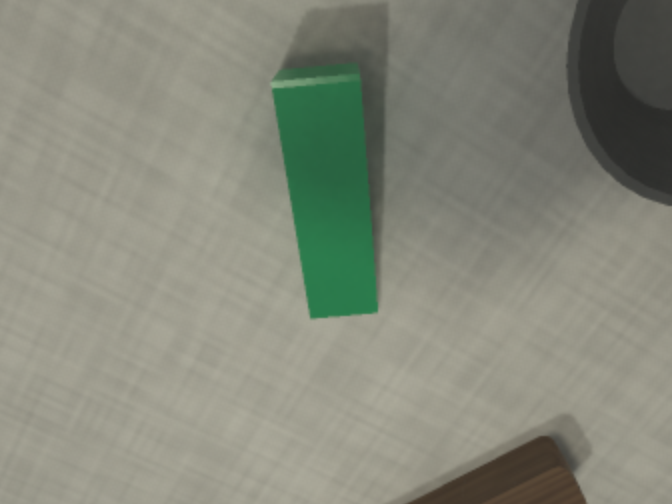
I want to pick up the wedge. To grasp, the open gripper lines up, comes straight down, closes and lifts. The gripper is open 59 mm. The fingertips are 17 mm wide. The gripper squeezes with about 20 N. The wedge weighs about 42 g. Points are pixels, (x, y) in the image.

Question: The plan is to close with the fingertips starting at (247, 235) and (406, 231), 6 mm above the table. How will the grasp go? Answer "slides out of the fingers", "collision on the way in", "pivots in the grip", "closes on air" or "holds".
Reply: holds
